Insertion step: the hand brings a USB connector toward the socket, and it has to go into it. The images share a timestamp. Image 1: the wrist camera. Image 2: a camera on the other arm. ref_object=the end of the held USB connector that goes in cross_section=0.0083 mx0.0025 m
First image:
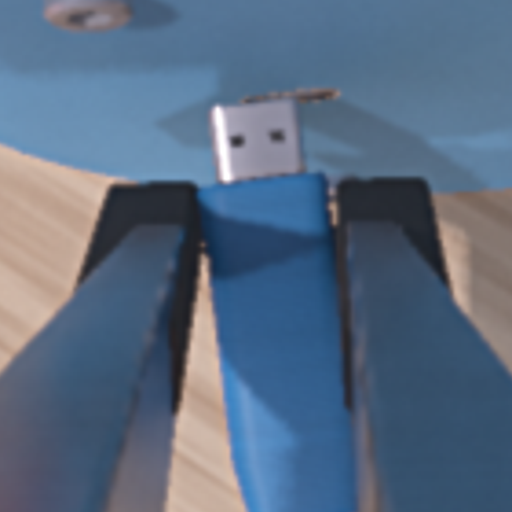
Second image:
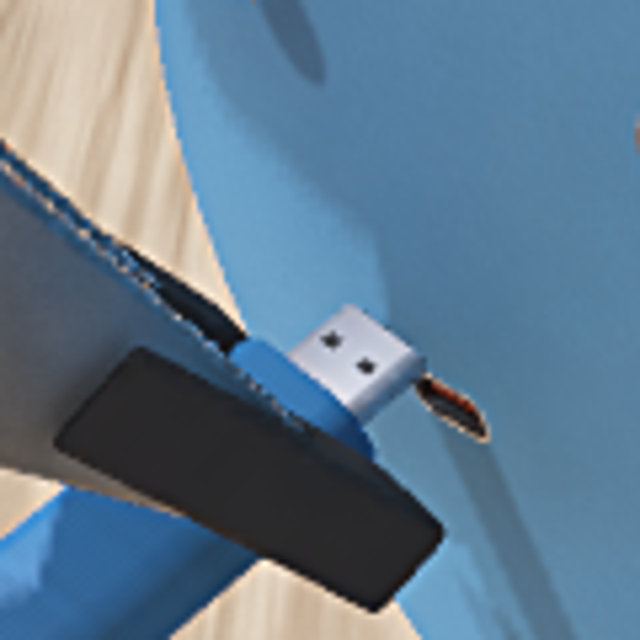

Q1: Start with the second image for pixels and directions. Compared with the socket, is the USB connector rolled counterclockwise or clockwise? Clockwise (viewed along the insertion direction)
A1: Clockwise

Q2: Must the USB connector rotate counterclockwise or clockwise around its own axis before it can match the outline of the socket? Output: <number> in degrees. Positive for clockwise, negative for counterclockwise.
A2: -16

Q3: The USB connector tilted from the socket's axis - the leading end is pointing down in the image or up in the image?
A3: Up

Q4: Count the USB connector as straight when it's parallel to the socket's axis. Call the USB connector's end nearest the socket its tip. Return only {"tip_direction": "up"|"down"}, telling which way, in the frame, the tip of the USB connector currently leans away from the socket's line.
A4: {"tip_direction": "up"}

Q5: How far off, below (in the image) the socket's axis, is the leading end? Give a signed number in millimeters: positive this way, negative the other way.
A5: -6.2

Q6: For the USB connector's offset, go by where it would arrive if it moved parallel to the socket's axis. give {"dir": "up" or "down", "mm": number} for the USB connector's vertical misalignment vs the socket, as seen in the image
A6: {"dir": "up", "mm": 6.2}

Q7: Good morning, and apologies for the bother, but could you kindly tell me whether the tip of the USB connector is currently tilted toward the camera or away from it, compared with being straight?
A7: Toward

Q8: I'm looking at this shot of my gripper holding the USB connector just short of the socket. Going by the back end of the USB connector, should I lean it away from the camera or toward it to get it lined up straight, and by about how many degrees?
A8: Toward the camera, 7°

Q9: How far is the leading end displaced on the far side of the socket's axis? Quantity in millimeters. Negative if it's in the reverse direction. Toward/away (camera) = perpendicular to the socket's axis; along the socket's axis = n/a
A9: -1.9
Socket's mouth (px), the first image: (289, 97)
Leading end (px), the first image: (252, 102)
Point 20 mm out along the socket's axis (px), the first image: (300, 307)
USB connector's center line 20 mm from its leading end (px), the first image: (279, 320)
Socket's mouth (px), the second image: (449, 404)
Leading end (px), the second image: (389, 335)
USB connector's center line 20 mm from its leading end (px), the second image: (175, 514)
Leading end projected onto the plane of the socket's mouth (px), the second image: (411, 324)
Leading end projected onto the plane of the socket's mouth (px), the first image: (251, 82)

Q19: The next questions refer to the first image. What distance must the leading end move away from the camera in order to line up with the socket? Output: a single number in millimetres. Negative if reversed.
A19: 5.5

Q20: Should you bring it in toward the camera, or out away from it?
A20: Out away from it
